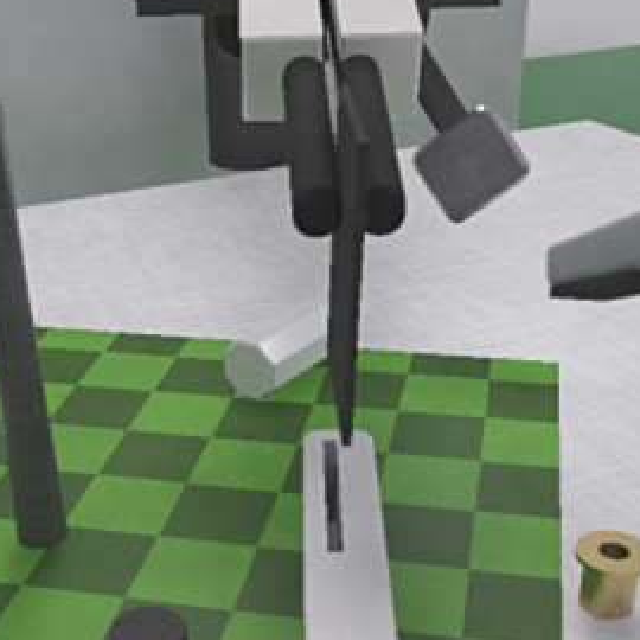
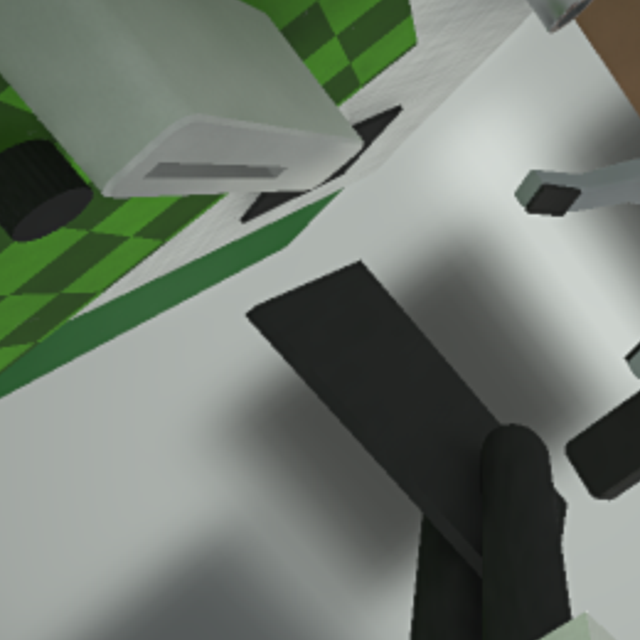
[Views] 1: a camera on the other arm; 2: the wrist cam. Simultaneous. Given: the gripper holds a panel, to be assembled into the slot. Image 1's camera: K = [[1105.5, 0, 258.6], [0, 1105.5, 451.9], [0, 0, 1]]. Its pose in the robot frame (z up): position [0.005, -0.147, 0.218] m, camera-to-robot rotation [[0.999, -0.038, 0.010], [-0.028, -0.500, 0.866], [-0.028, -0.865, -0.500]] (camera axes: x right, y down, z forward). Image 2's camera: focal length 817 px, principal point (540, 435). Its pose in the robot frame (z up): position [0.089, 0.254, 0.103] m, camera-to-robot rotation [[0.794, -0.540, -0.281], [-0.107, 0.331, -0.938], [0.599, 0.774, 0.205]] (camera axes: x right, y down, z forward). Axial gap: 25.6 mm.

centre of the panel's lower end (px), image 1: (338, 393)
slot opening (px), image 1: (332, 491)
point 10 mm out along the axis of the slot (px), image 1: (332, 458)
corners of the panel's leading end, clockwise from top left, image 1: (326, 348), (335, 348), (351, 446), (341, 446)
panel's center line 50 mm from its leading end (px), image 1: (347, 205)
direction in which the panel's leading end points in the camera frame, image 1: [-0.01, 0.86, 0.51]
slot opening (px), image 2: (227, 171)
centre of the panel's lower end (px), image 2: (312, 282)
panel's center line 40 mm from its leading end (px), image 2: (452, 444)
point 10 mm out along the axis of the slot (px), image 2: (263, 216)
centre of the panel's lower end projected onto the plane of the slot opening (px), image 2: (218, 166)
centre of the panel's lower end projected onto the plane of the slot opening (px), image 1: (337, 478)
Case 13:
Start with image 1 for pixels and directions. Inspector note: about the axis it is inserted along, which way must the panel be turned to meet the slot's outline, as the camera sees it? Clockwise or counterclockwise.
clockwise
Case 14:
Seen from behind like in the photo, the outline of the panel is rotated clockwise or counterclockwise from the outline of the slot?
counterclockwise
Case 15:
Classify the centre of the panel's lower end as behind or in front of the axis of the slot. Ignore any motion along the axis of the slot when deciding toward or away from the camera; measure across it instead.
behind
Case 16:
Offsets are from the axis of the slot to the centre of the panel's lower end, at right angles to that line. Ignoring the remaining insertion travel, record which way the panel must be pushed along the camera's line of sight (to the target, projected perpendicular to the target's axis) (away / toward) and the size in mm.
Toward, 6.7 mm
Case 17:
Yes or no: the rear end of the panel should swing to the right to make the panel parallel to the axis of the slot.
no
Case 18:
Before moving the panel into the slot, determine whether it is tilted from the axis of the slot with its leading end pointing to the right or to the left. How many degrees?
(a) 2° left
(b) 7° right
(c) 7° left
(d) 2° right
a
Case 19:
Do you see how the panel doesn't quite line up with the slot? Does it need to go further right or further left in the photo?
It needs to go further left.
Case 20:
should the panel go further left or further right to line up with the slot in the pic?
further left
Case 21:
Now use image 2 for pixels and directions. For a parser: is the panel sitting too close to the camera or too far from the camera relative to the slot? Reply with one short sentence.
It is too close to the camera.
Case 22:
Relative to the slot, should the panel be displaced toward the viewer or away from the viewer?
Away from the viewer
